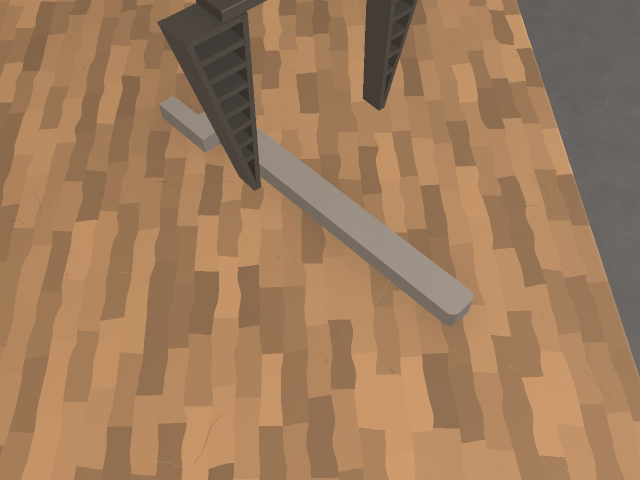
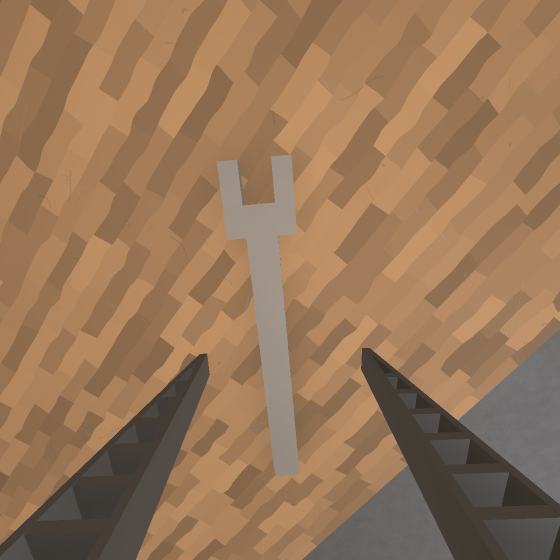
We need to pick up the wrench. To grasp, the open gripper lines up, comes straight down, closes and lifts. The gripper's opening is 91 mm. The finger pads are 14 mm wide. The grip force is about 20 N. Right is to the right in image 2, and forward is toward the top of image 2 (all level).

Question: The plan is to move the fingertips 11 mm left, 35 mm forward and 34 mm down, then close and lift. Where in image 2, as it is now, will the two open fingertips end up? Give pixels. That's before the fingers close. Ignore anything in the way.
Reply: (202, 291) and (334, 286)

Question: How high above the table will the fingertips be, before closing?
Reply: 8 mm

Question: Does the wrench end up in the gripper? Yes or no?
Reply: Yes
